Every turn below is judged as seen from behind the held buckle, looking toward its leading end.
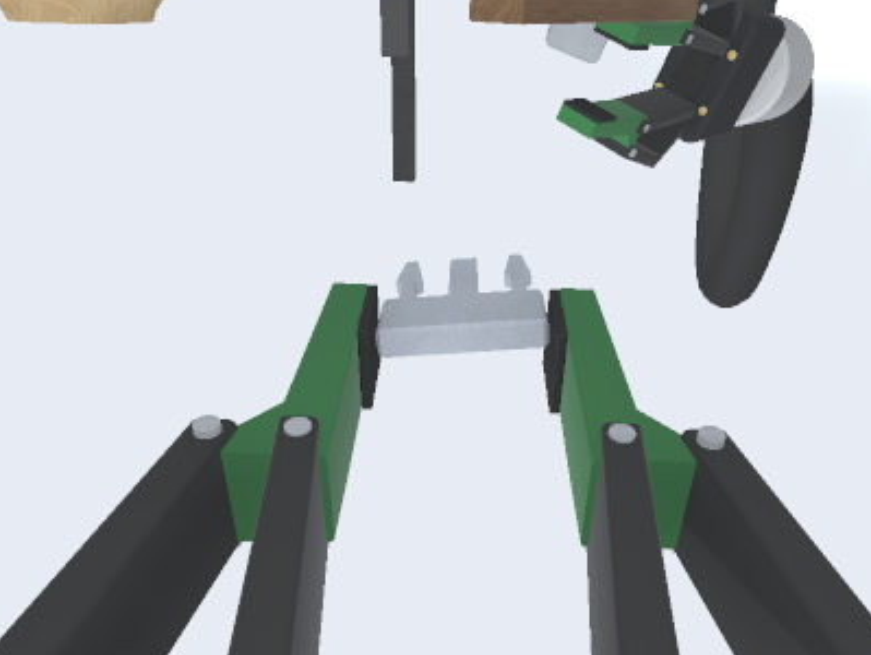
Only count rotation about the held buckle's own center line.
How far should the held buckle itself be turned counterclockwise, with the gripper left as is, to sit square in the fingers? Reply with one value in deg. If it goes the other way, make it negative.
-5.8
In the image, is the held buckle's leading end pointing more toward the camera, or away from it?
away
